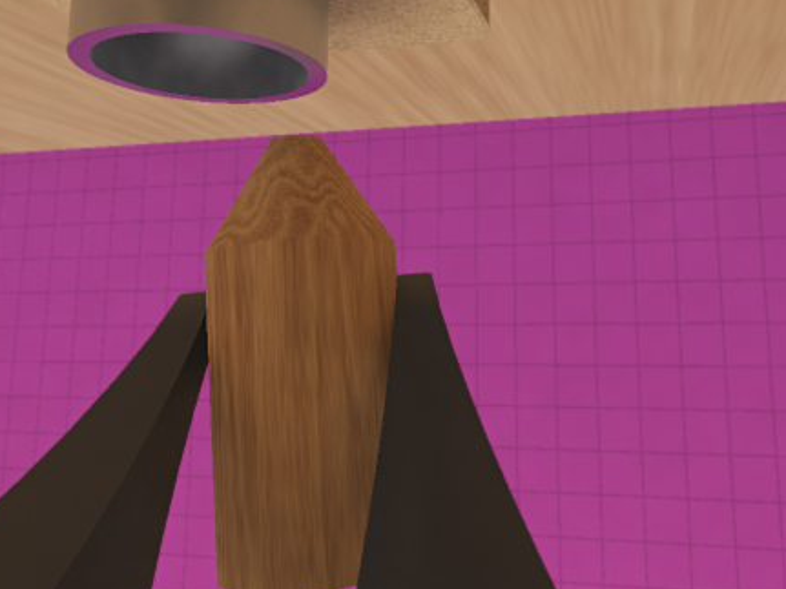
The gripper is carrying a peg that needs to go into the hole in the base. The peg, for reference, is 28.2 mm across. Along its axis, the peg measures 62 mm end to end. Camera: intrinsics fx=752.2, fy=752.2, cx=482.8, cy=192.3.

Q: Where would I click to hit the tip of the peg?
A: [296, 140]

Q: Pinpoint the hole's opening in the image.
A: [204, 69]

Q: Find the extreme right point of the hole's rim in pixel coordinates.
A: [308, 78]

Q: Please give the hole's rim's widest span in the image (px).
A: 220

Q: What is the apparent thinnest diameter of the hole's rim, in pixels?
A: 63

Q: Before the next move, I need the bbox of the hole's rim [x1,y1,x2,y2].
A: [89, 32, 308, 98]

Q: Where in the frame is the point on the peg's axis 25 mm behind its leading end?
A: [305, 301]

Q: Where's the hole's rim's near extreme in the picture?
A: [198, 33]

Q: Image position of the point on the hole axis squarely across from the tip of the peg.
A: [201, 118]

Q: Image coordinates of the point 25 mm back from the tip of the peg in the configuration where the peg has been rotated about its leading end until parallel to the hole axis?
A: [291, 302]

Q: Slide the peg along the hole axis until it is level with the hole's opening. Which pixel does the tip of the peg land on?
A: [298, 97]

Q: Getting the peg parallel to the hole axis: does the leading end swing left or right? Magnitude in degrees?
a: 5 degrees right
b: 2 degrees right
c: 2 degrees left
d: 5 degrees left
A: a

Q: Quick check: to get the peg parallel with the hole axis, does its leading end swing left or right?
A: right

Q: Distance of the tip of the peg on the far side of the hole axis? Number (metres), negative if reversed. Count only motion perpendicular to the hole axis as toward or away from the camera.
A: +0.010
